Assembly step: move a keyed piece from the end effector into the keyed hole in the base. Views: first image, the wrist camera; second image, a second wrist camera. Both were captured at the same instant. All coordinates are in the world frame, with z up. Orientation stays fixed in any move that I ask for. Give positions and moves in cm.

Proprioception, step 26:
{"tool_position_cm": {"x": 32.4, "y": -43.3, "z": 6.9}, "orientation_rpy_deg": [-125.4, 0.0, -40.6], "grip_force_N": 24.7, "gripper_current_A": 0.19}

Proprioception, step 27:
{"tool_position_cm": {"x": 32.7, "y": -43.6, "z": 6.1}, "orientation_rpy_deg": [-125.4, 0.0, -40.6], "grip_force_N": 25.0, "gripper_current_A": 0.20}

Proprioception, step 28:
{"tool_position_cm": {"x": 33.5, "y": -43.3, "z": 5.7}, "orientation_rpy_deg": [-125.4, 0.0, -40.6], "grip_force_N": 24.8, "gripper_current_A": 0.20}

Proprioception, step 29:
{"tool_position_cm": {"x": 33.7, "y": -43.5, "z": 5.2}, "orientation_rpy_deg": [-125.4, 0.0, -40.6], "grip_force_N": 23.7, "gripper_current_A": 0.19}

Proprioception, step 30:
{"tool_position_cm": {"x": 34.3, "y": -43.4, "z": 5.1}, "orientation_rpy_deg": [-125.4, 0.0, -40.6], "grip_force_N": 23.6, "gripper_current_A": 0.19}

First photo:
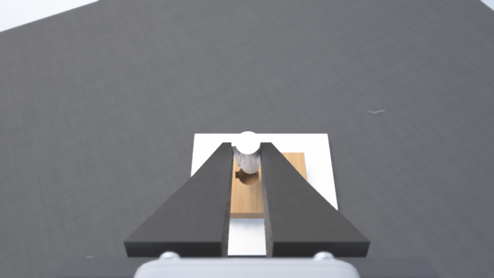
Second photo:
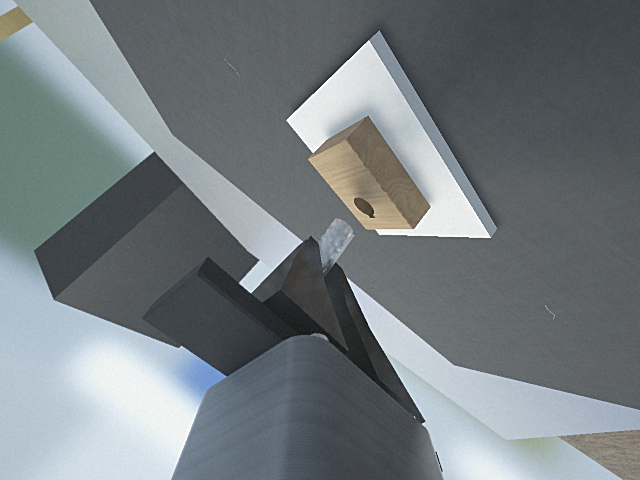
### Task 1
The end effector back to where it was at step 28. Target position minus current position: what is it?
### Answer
{"x": -0.8, "y": 0.1, "z": 0.6}
